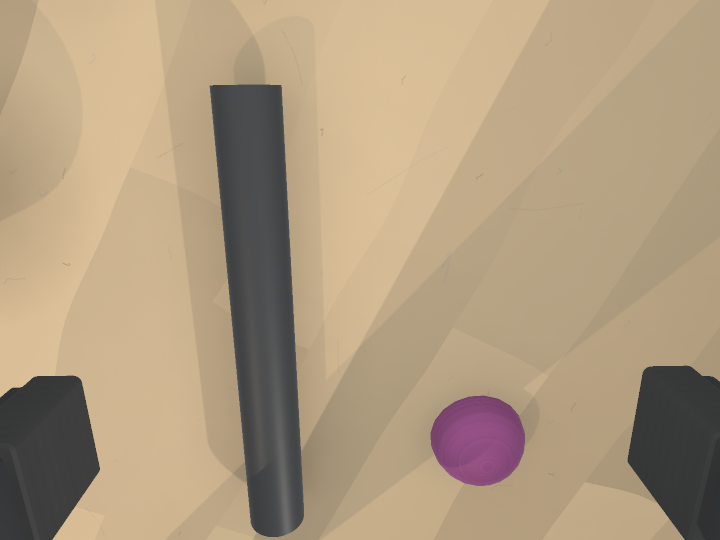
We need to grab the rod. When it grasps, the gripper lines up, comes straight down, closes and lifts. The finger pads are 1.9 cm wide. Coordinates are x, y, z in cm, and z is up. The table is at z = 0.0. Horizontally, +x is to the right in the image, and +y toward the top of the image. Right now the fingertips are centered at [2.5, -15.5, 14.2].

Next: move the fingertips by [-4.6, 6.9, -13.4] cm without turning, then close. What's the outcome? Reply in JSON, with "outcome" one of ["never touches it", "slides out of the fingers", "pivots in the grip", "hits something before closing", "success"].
{"outcome": "success"}

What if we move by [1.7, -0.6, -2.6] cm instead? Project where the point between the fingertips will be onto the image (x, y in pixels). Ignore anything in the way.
[431, 378]

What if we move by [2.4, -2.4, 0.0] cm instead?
[478, 520]

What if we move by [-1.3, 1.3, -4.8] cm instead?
[313, 274]

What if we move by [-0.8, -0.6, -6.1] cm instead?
[334, 320]

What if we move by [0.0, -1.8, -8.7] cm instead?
[360, 321]

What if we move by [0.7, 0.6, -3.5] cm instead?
[388, 320]

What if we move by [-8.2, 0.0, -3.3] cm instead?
[36, 345]
